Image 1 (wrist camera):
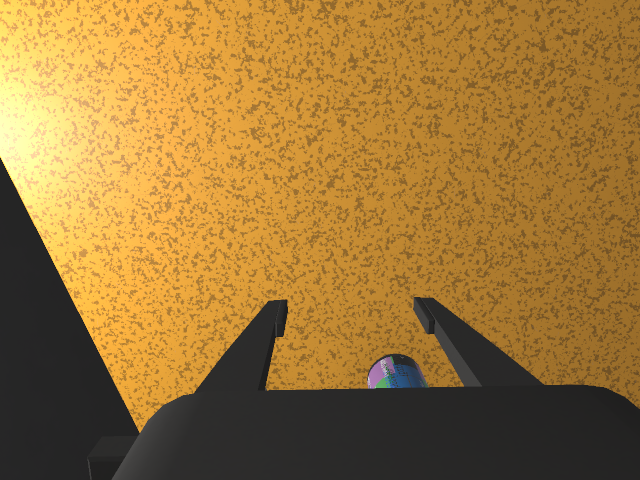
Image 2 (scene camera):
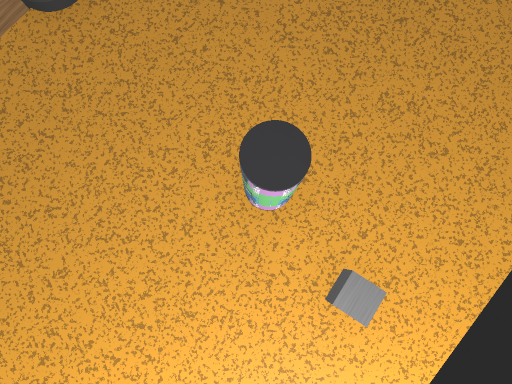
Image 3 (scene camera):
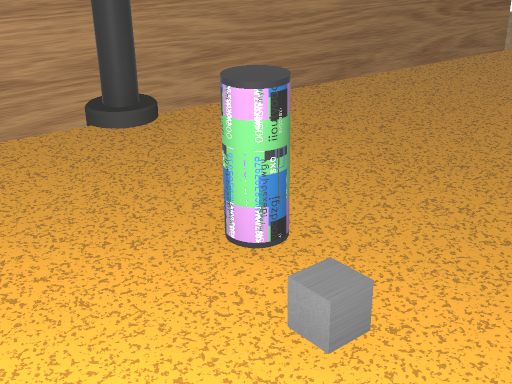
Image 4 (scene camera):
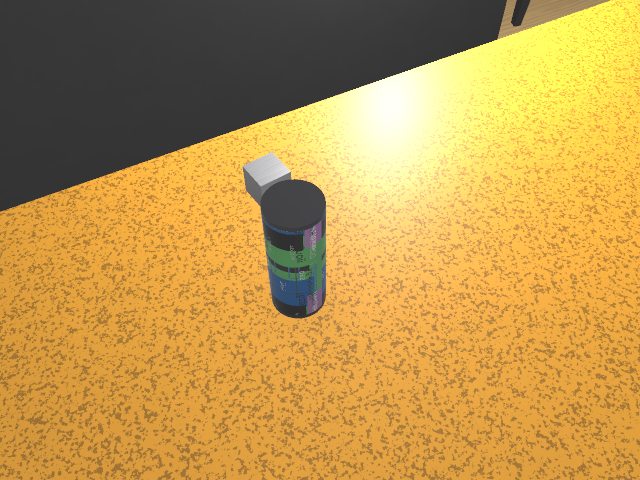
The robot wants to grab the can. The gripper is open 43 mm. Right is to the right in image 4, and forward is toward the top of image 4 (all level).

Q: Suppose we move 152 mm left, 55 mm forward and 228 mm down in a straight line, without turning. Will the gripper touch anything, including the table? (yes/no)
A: no
